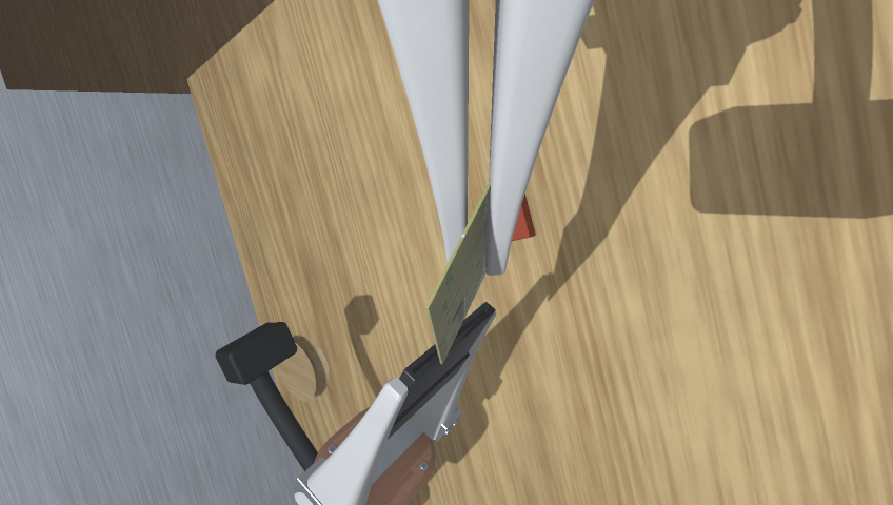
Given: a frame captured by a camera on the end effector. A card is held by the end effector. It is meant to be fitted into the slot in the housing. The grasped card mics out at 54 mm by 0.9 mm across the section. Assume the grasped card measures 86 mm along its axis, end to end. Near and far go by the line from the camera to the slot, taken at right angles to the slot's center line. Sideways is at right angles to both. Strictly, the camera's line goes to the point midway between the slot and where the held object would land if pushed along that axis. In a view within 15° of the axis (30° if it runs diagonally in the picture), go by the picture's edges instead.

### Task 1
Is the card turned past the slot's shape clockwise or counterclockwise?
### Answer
counterclockwise
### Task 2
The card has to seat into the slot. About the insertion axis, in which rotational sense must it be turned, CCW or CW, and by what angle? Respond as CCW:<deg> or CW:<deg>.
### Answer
CW:18
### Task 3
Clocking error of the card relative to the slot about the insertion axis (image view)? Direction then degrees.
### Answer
CCW 18 deg
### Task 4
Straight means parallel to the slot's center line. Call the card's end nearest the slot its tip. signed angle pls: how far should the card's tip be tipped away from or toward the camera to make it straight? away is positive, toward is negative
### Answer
-33°
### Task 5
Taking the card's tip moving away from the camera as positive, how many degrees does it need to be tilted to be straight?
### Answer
-33°
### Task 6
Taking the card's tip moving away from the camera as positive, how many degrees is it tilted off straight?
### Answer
33°
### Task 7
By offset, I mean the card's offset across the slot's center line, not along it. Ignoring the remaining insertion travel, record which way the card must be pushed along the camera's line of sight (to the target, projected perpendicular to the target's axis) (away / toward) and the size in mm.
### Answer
Toward, 7 mm
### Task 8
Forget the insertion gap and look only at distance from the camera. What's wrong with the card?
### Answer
Too far from the camera.
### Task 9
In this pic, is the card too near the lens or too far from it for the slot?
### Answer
Too far
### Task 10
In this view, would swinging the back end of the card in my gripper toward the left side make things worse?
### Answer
Yes
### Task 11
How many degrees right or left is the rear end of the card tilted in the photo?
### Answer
7° left.
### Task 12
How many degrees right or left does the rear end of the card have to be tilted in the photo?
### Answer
7° right.
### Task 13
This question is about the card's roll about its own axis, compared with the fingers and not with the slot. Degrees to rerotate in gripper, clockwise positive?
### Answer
-26°
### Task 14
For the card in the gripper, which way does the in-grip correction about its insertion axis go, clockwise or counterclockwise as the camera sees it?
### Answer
counterclockwise
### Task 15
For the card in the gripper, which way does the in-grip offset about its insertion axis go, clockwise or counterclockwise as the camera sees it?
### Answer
clockwise
